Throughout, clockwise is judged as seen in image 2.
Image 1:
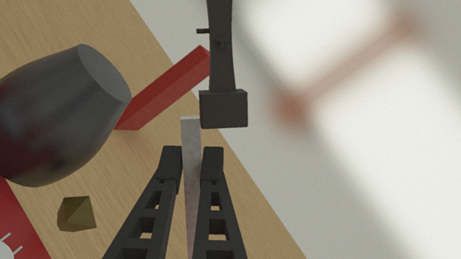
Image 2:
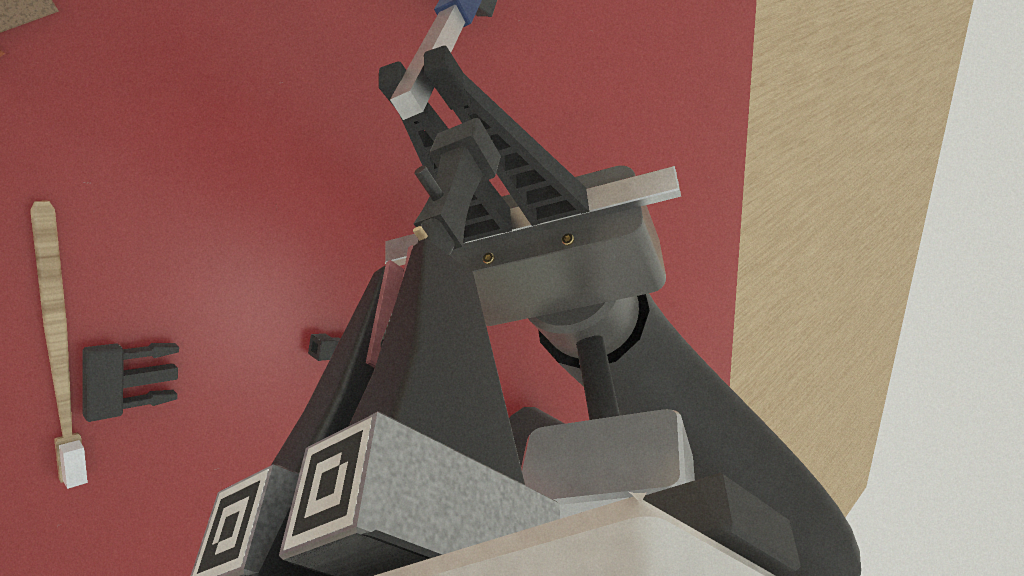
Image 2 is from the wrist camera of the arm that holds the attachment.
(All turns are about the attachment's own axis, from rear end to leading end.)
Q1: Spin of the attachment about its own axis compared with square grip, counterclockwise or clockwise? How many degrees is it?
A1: clockwise, 14 degrees

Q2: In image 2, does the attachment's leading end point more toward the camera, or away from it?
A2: away
